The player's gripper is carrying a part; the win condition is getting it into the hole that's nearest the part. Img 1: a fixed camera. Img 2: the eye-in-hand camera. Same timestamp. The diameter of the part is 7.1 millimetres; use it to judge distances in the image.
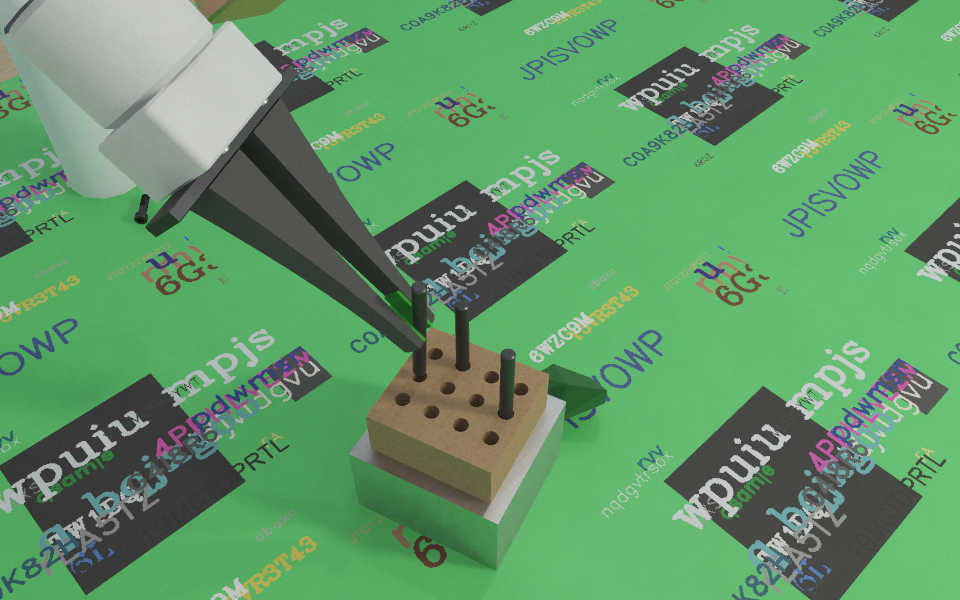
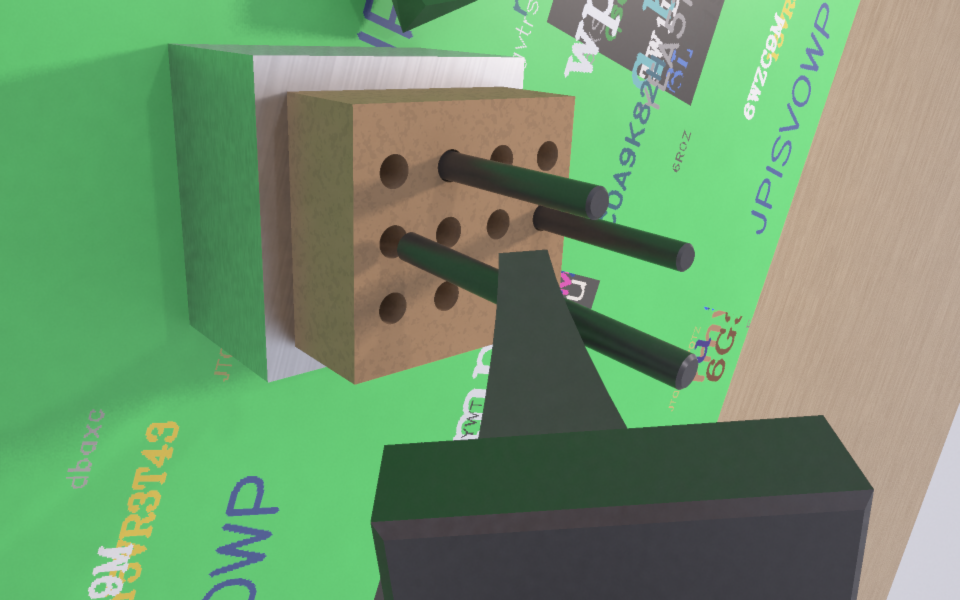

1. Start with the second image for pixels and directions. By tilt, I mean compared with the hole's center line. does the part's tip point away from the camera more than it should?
no

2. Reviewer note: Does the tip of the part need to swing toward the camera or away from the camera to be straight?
The tip needs to swing 8.1° away from the camera.

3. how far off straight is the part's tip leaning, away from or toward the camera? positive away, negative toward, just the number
-8.1°

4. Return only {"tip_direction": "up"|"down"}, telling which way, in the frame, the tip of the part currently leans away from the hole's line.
{"tip_direction": "up"}

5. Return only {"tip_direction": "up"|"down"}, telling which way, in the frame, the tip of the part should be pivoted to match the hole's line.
{"tip_direction": "down"}

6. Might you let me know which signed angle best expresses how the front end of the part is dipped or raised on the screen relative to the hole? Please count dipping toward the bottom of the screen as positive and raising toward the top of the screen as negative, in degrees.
-2.3°
